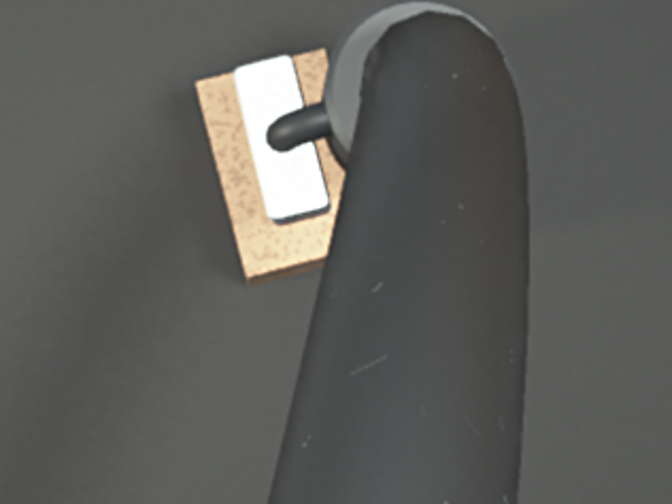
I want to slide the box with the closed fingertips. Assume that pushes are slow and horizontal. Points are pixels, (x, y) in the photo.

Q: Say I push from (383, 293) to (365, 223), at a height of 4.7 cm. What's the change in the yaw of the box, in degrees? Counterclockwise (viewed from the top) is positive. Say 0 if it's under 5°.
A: 15
